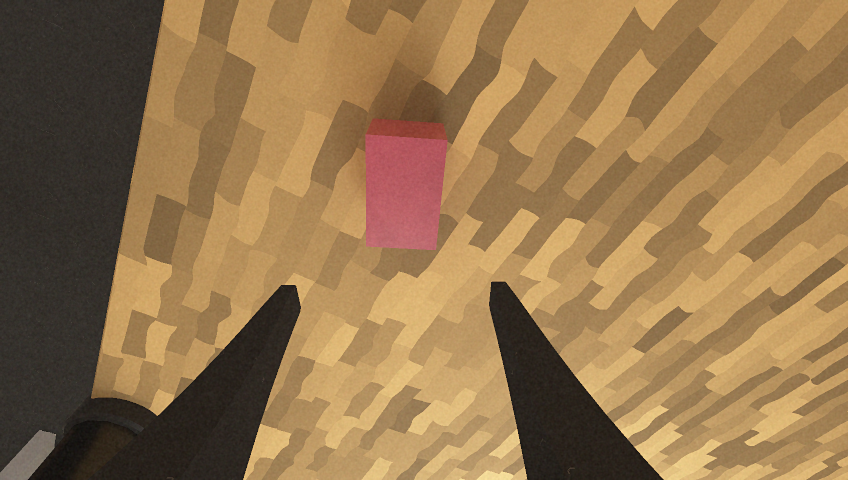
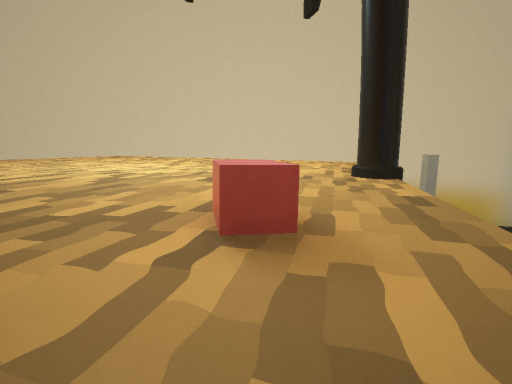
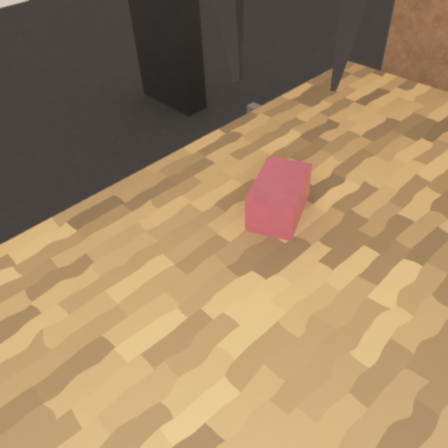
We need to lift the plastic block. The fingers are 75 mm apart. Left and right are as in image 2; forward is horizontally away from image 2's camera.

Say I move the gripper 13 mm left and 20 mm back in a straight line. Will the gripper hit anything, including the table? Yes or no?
No
